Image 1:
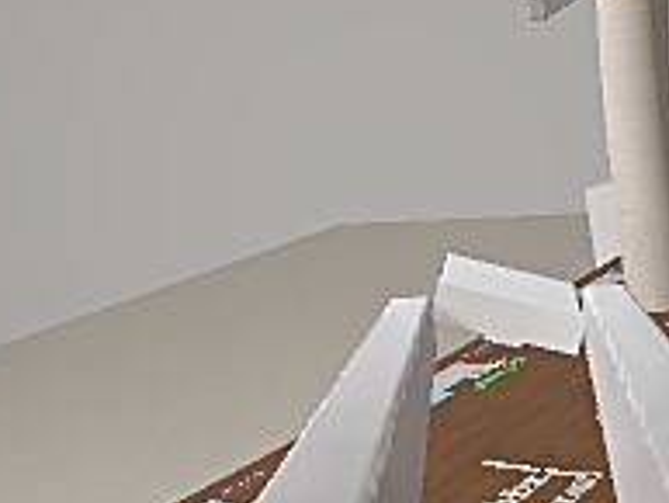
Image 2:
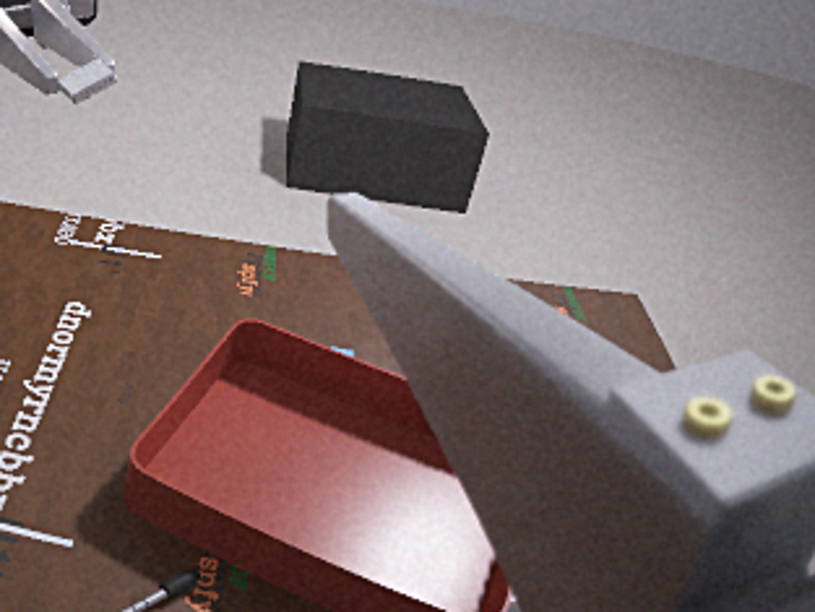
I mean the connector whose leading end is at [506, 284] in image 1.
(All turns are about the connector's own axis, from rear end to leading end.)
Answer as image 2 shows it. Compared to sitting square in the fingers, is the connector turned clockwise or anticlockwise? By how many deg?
anticlockwise, 18 deg
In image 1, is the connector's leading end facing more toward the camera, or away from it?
away
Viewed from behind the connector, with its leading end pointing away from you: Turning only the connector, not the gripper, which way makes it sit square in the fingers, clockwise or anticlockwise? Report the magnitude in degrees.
anticlockwise, 18 deg
